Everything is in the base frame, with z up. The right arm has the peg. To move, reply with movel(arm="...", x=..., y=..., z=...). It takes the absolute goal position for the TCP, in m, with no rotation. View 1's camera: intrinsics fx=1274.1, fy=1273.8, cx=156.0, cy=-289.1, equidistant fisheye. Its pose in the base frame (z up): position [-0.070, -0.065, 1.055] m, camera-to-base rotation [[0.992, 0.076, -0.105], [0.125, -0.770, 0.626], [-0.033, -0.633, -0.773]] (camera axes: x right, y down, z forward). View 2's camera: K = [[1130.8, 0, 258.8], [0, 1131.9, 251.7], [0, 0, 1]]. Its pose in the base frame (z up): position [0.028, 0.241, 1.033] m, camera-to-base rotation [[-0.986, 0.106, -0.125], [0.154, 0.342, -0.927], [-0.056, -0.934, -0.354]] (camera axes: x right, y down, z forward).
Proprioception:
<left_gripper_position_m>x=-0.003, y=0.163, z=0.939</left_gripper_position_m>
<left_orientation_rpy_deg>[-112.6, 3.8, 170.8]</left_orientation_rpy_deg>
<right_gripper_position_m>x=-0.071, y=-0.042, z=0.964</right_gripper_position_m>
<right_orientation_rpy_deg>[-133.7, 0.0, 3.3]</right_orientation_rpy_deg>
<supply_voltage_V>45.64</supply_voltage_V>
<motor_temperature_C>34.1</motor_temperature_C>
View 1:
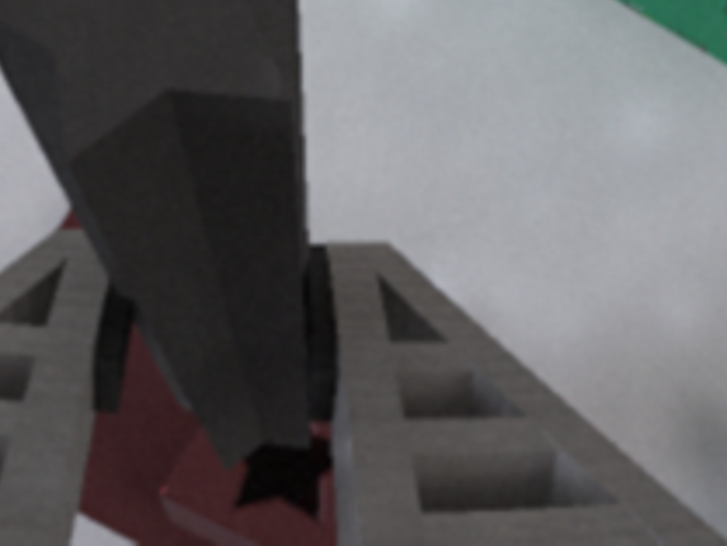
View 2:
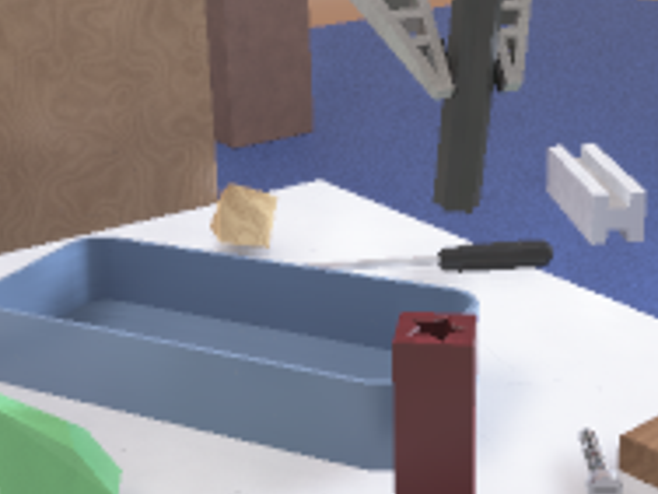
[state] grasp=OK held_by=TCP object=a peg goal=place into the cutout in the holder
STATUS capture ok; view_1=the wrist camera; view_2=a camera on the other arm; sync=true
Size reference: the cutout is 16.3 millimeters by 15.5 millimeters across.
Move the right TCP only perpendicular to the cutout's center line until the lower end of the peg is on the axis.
movel(arm="right", x=-0.065, y=-0.043, z=0.964)
